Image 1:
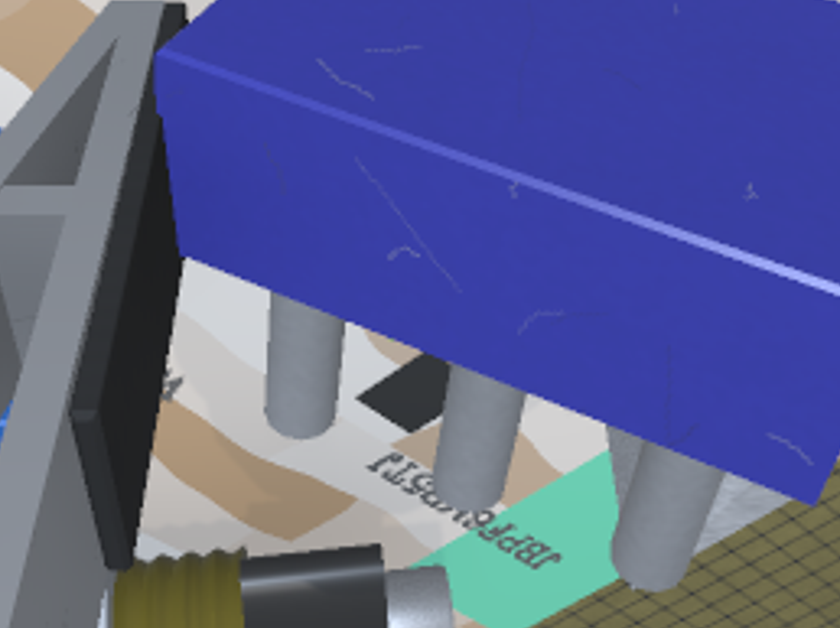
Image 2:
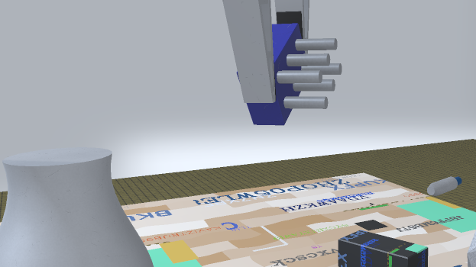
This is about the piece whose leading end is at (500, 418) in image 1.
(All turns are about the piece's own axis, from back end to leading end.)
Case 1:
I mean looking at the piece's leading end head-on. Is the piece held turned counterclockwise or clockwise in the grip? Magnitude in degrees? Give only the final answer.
Counterclockwise, 24 deg

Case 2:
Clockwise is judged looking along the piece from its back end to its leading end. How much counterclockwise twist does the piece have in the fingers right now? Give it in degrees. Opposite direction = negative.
-24

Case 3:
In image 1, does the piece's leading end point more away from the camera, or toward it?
Away

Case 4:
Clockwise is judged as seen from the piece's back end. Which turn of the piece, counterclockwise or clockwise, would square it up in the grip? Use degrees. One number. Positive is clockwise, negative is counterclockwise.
-24

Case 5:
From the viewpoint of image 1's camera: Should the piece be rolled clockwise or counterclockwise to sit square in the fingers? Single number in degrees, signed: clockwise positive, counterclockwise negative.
-24
